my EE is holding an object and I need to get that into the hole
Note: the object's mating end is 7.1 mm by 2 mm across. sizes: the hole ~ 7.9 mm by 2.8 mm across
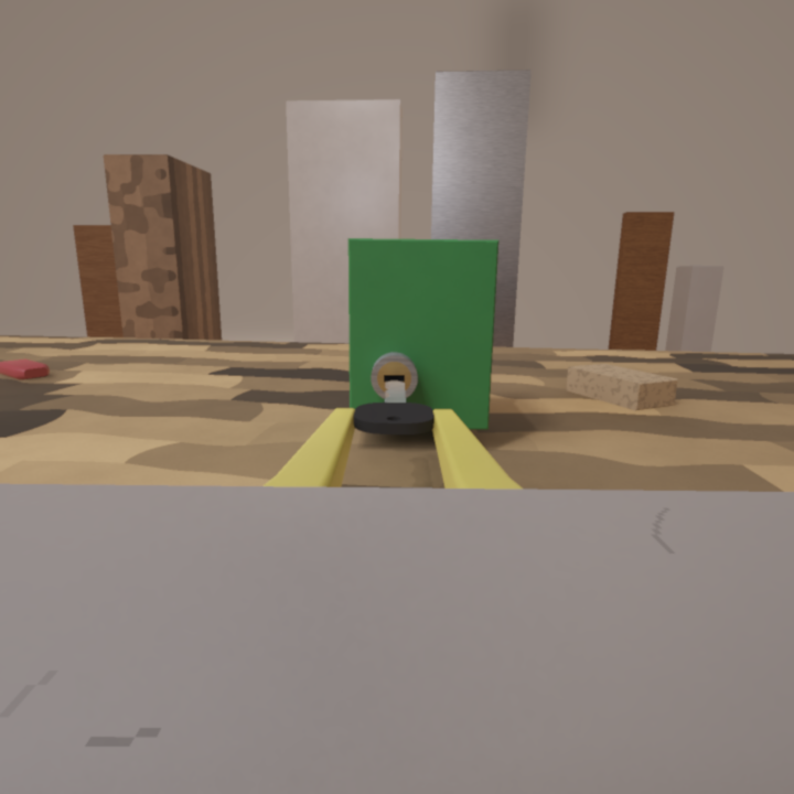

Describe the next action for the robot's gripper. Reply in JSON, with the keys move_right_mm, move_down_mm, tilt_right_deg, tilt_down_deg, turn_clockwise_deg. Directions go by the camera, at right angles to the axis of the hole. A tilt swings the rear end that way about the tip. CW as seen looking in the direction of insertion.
{"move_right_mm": -0.1, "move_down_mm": -0.1, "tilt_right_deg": 0, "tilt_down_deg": 0, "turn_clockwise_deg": 0}
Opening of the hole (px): (394, 378)
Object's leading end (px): (394, 383)
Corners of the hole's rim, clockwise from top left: (384, 374), (404, 374), (404, 382), (383, 381)
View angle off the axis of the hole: 11.5°
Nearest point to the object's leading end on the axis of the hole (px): (394, 383)
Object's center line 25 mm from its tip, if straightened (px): (394, 400)
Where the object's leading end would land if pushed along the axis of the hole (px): (394, 378)
